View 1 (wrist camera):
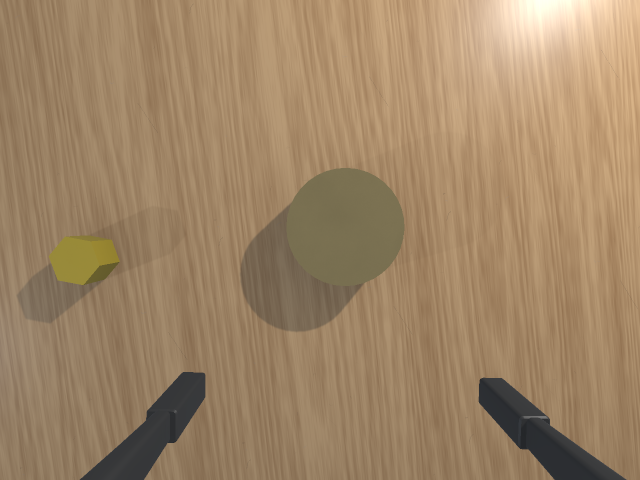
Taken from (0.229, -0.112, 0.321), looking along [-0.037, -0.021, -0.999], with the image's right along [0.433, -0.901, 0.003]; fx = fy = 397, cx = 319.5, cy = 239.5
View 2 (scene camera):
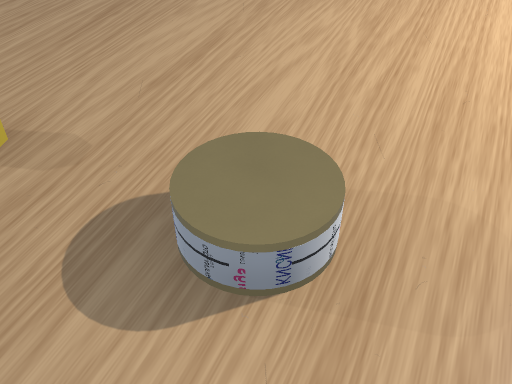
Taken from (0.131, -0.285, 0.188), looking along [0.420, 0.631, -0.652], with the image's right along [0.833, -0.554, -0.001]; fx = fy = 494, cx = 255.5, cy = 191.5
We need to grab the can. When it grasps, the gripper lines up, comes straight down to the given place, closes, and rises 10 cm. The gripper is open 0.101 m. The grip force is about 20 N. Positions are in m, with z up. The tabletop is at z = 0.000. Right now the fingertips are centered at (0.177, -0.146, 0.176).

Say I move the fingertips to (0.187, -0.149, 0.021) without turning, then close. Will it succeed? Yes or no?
No
